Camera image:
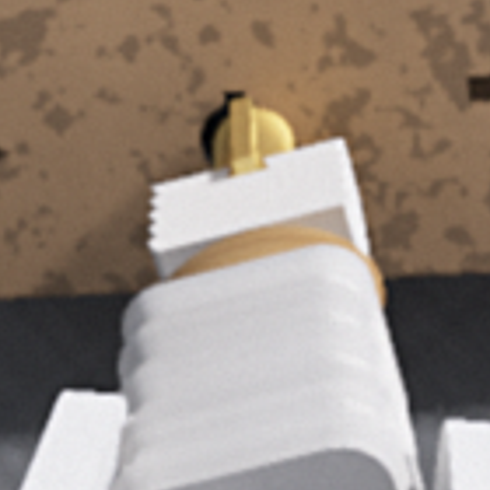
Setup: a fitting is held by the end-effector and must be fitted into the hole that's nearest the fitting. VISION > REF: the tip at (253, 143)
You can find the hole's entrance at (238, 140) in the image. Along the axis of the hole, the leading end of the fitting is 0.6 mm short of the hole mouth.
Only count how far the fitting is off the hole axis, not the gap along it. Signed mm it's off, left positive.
-2.0 mm

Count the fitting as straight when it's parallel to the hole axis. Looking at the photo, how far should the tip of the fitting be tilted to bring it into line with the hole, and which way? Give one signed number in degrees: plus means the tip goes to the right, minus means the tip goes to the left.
5°

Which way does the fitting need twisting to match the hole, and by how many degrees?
Clockwise, 10°

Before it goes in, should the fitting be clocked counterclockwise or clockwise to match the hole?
clockwise

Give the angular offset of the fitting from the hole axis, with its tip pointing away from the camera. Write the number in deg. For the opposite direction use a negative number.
-2

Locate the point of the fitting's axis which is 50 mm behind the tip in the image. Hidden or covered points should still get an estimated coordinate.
(265, 335)

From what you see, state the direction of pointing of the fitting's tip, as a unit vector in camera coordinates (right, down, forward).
[-0.08, -0.44, 0.90]

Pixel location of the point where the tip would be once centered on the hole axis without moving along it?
(238, 141)

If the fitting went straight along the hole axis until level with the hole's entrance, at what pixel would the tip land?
(254, 141)
